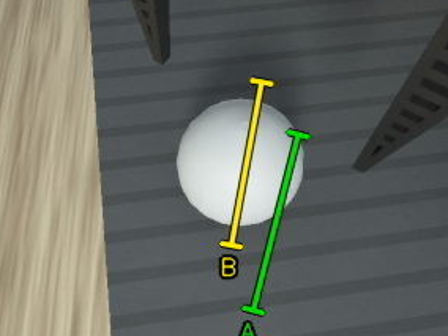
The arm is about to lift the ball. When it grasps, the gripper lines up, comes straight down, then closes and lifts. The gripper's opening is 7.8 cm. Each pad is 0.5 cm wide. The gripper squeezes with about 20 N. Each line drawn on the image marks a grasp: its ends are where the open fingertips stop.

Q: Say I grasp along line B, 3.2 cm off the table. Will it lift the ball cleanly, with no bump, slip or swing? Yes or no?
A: Yes
